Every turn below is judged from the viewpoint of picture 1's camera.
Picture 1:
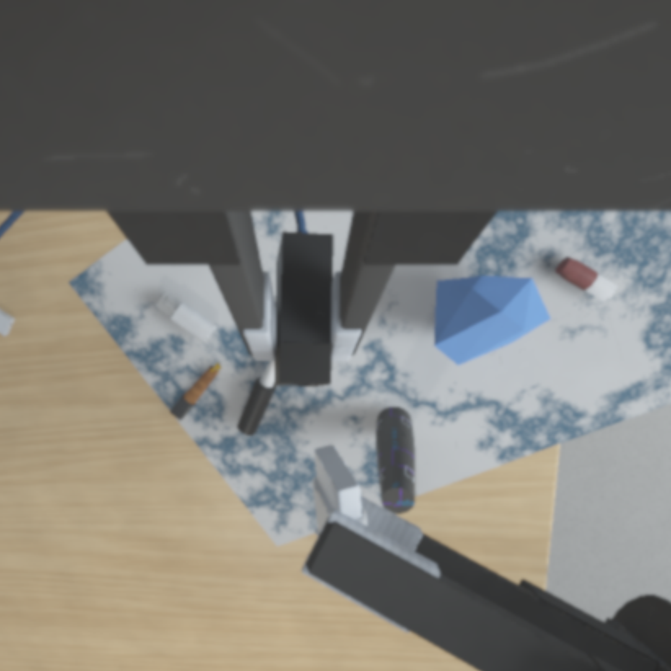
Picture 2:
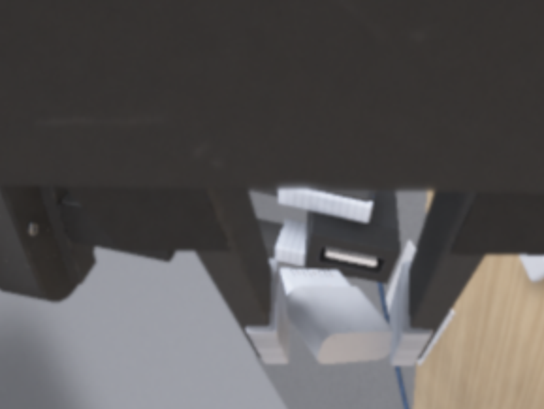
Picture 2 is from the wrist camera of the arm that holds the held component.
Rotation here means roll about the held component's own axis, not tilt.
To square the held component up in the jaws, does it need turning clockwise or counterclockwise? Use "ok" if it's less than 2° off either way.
Clockwise

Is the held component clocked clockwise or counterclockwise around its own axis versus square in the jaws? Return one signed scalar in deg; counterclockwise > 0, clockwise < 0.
21
